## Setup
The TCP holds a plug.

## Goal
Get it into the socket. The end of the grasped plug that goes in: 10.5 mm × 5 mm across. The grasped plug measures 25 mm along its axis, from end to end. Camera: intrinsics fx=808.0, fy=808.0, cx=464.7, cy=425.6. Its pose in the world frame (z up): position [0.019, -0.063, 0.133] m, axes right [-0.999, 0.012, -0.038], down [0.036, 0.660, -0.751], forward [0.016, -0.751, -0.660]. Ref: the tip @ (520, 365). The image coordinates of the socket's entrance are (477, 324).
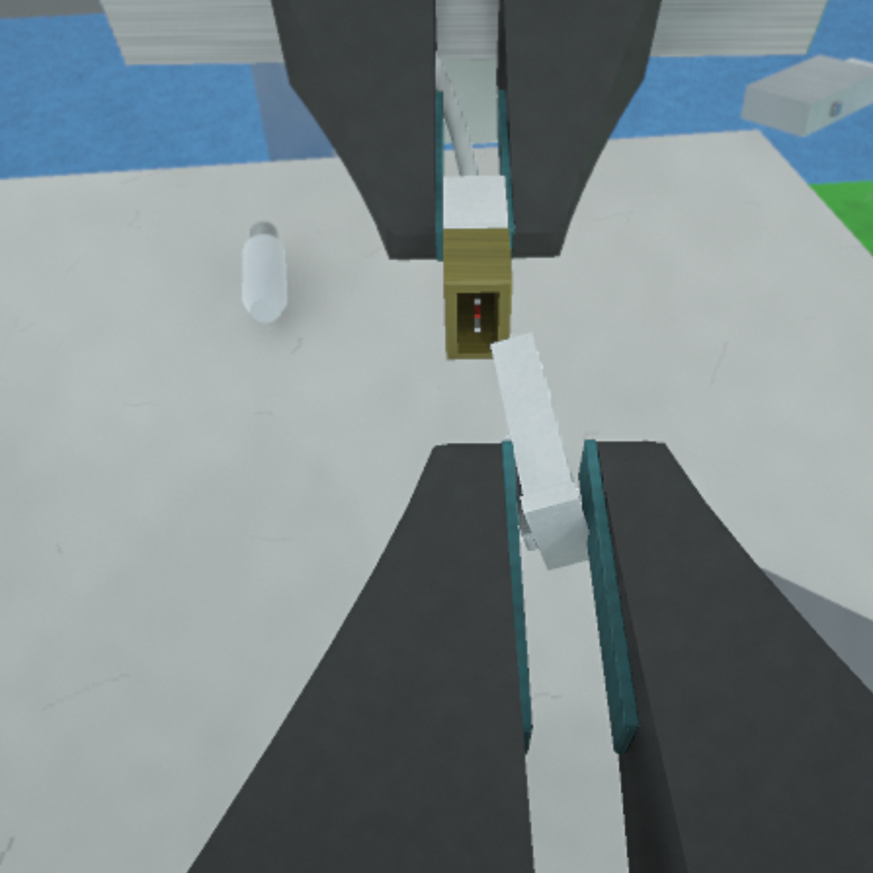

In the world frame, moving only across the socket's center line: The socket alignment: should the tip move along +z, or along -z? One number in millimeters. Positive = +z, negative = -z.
-2
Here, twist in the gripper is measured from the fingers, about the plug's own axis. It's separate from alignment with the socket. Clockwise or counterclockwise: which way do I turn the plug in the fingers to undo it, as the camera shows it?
clockwise
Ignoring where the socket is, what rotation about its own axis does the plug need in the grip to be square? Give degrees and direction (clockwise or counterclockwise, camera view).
16° clockwise
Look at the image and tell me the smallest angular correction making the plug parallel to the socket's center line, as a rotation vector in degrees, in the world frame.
[-1, -1, -6]
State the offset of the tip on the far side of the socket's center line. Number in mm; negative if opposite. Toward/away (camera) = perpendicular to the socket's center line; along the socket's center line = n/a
-2
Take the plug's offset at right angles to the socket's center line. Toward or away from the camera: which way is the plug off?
Toward the camera
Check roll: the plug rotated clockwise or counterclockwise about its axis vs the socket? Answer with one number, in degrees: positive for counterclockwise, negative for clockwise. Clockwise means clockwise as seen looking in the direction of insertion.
+15
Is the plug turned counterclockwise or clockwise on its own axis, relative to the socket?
Counterclockwise
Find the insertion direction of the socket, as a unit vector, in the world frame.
[0.00, -0.99, 0.17]
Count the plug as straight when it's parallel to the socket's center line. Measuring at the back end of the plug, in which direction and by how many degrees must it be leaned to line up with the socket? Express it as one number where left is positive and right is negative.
+6°
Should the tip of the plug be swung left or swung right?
It should be swung right.
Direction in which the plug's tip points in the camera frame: [-0.13, -0.75, 0.65]
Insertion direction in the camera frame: [-0.02, -0.78, 0.63]
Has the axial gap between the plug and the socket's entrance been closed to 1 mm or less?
No
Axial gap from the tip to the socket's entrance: 10 mm
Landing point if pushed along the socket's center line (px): (515, 310)
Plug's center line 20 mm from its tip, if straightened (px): (531, 502)
